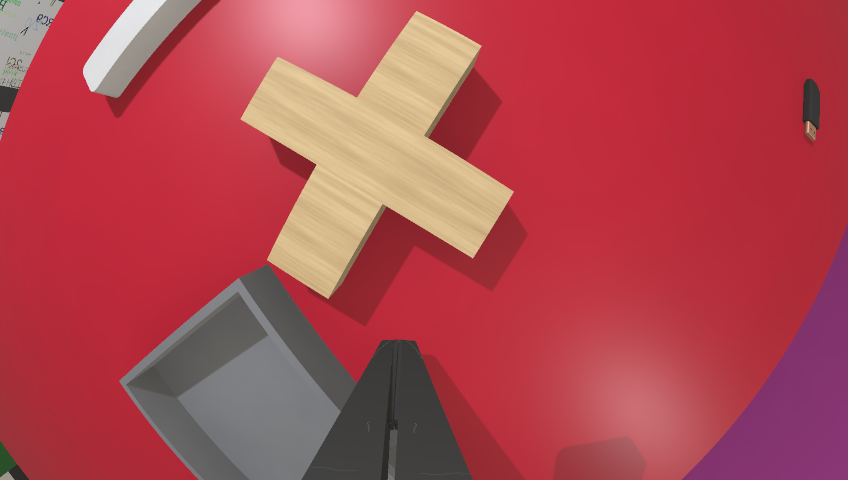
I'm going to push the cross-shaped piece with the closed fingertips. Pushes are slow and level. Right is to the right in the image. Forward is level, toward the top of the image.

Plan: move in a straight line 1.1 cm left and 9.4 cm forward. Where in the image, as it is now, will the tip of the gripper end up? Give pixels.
(369, 114)

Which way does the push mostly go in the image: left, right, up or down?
up

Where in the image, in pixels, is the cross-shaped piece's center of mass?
(373, 153)

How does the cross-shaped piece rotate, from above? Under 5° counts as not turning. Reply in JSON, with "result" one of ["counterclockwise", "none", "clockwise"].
{"result": "none"}

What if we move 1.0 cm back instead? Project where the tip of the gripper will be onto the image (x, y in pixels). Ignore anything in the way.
(399, 366)

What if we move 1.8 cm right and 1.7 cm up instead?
(443, 363)

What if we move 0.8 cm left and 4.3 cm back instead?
(384, 427)

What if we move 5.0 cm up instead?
(388, 411)

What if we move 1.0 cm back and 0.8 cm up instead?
(398, 375)
